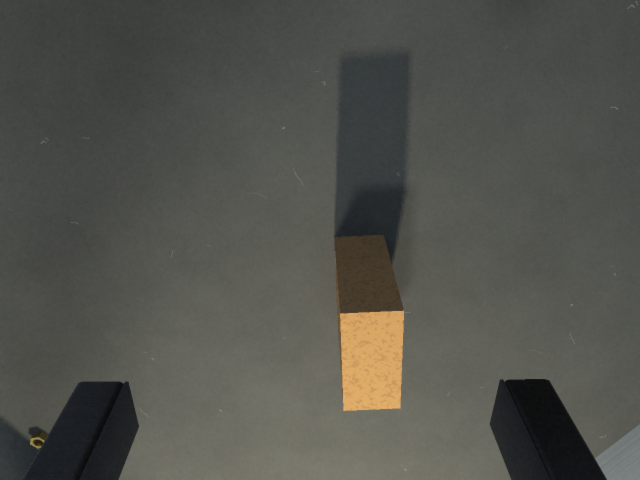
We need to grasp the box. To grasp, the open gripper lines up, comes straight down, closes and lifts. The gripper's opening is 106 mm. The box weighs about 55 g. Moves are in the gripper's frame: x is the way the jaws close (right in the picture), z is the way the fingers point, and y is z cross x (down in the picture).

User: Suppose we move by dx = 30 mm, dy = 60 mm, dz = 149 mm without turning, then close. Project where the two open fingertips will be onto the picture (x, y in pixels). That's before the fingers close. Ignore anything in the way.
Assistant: [276, 290] and [448, 289]

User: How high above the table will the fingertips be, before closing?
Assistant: 50 mm

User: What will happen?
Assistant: It's held firmly, and lifts cleanly.

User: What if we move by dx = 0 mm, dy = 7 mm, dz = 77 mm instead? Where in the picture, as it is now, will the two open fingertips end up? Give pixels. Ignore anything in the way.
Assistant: [193, 281] and [435, 281]

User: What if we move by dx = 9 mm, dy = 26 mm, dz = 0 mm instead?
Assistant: [177, 462] and [509, 460]

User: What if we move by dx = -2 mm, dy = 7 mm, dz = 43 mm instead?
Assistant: [170, 330] and [450, 329]

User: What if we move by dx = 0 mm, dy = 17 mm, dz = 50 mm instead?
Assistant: [181, 341] and [447, 339]

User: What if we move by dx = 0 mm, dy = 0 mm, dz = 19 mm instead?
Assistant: [152, 360] and [476, 358]

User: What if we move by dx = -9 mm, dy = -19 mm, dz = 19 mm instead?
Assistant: [115, 313] and [457, 311]

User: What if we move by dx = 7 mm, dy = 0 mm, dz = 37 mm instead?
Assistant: [185, 326] and [480, 324]
